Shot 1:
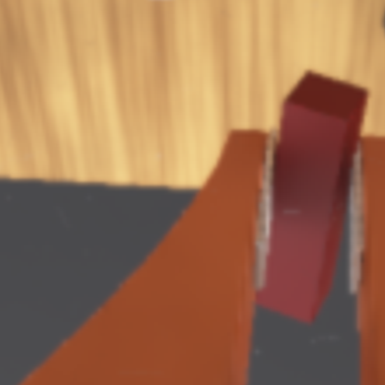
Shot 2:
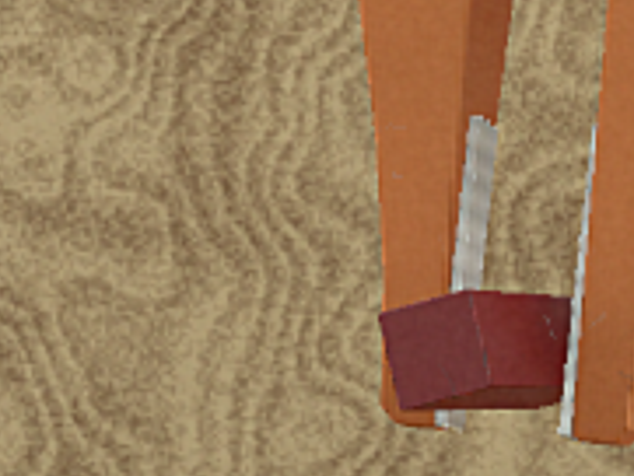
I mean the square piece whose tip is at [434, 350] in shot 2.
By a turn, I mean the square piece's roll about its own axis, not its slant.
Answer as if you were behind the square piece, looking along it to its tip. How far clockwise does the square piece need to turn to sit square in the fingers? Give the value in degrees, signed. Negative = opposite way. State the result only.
-19
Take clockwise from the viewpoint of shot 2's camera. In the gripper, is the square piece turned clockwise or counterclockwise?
counterclockwise
